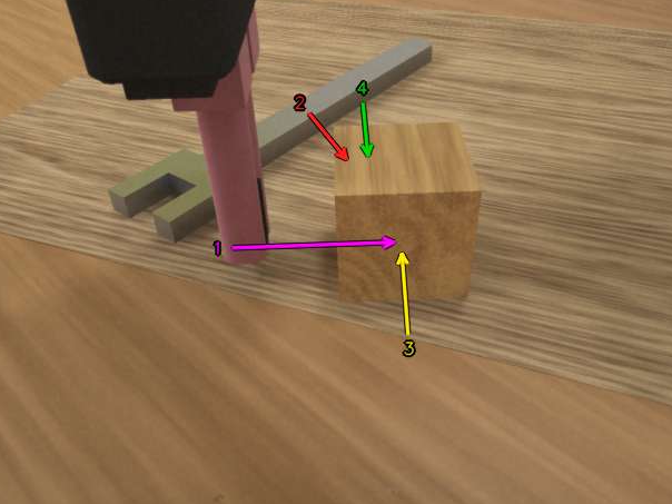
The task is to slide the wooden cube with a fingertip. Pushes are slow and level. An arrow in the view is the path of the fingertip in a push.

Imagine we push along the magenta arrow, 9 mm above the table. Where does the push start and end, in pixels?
From [233, 247] to [393, 242]

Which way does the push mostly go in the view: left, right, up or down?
right

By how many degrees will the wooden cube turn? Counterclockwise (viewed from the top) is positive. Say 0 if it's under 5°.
0
